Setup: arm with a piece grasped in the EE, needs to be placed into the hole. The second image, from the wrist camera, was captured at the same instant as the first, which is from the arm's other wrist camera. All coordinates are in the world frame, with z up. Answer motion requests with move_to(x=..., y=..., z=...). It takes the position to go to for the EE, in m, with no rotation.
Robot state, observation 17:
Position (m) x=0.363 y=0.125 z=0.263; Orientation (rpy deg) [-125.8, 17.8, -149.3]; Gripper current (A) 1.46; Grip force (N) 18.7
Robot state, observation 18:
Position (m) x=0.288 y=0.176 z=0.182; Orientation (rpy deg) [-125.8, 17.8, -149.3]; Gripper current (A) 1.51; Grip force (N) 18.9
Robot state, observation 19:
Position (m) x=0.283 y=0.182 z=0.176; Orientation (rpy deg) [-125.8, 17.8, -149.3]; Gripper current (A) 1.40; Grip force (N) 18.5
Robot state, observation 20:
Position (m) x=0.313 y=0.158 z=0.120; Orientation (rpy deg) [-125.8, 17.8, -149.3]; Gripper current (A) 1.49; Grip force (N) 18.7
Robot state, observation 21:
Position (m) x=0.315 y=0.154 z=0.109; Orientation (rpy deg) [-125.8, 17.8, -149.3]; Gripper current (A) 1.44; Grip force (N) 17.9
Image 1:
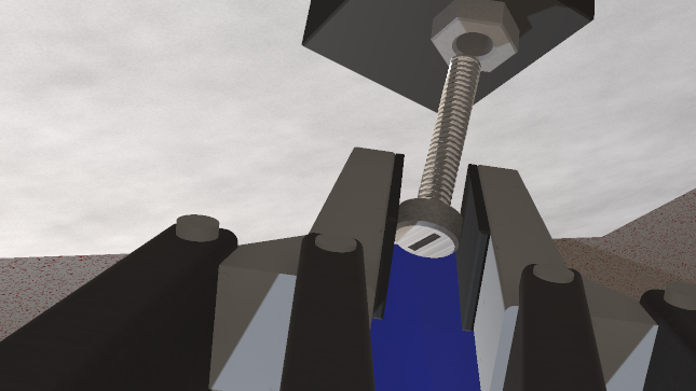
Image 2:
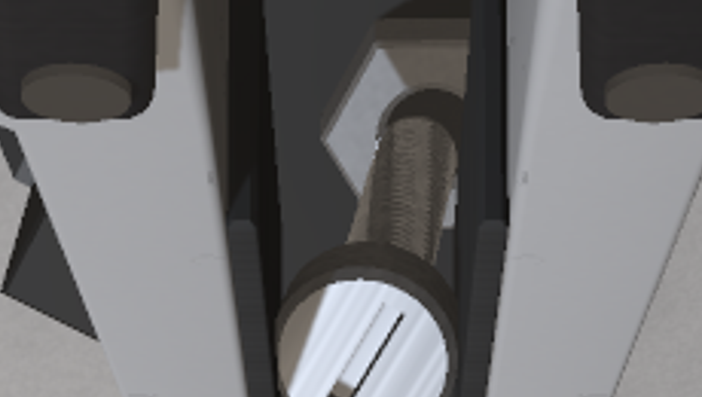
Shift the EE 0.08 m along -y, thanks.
move_to(x=0.315, y=0.074, z=0.109)
